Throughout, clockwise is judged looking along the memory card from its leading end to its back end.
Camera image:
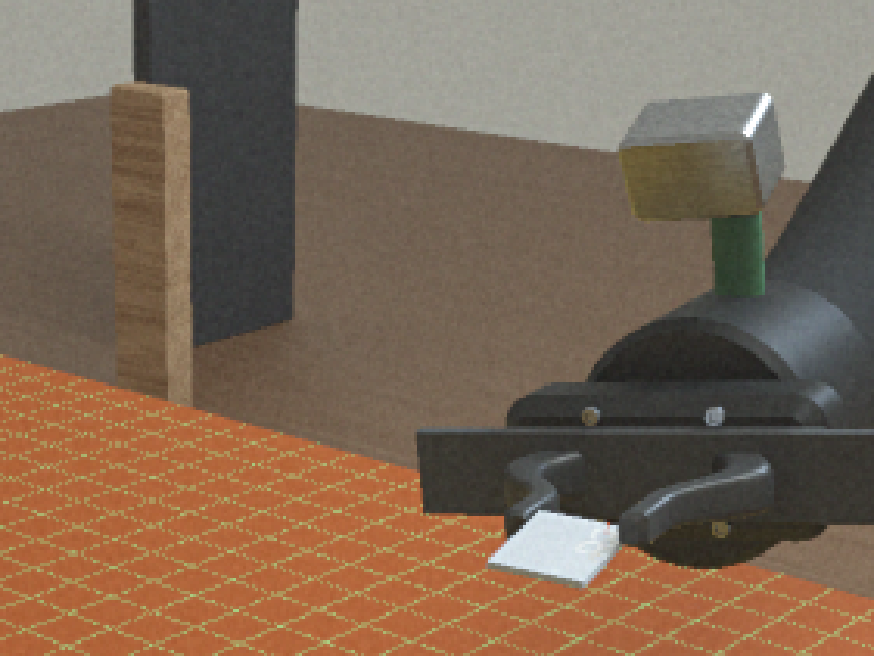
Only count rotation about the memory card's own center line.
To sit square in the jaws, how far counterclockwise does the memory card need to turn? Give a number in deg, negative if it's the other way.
+10
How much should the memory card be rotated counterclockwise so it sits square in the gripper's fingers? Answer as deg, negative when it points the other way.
+10
